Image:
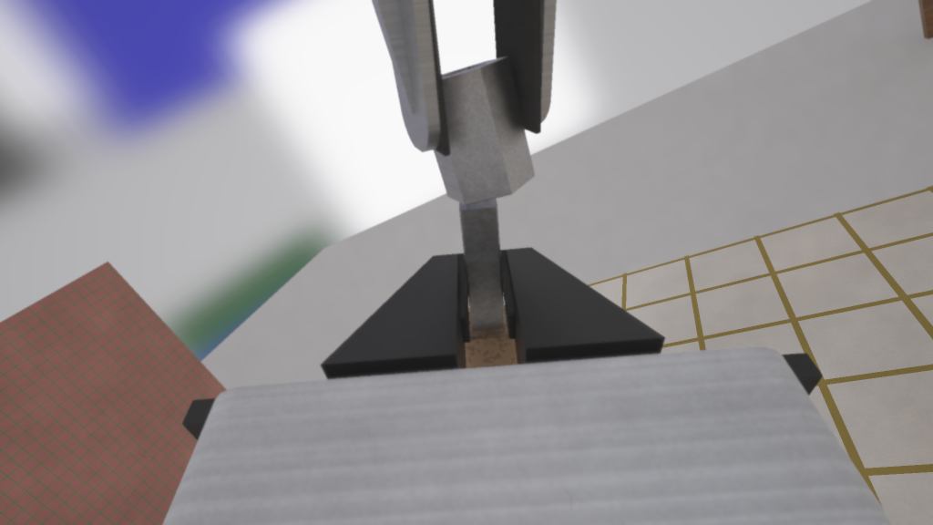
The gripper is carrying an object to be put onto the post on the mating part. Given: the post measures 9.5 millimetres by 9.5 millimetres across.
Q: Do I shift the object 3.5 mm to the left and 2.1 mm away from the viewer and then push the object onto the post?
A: Not yet. Tilt the object's tail end 11 degrees to the right and 3 degrees toward the viewer, pivoting on its leading end. Twist it 24 degrees clockwise, as seen from its tail end. Then make that move, and push it straight on.
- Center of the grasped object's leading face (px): (490, 187)
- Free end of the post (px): (477, 201)
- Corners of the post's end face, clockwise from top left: (459, 196), (495, 193), (497, 206), (459, 210)
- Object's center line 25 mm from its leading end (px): (462, 82)
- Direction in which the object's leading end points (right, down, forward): [0.27, 0.87, 0.42]
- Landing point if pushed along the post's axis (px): (491, 203)
